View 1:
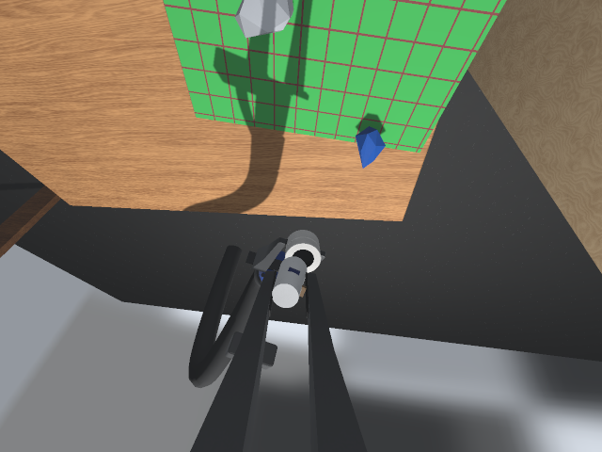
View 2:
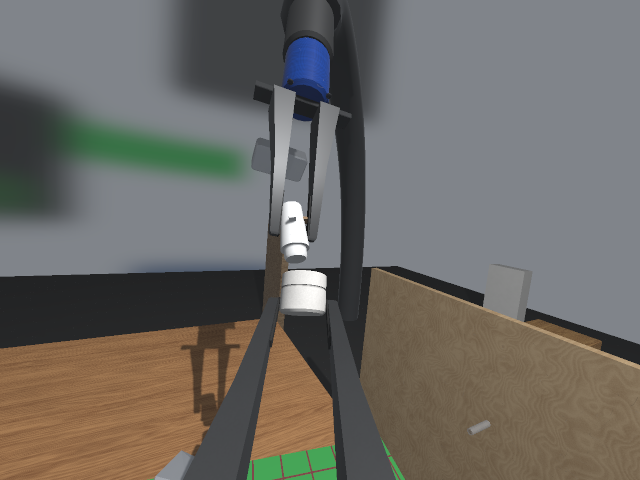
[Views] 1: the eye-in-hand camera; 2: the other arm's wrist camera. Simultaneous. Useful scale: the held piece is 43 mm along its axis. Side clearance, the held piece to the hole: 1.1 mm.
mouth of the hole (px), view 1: (302, 258)
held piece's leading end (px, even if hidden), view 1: (294, 265)
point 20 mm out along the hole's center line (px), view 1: (303, 274)
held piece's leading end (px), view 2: (296, 259)
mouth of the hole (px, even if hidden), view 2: (304, 275)
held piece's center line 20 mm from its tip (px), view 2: (293, 233)
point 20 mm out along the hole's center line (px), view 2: (306, 247)
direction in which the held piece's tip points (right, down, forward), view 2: [0.14, 0.86, -0.49]
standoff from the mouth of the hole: 11 mm
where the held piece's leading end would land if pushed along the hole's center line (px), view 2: (294, 275)
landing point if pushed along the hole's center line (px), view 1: (295, 257)
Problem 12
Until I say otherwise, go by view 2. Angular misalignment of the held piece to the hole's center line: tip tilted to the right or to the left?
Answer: right
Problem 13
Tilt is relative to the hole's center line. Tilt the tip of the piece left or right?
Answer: Left
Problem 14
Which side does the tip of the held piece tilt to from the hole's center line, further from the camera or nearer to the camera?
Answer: nearer
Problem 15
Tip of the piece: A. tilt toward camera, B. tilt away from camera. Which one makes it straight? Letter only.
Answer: B
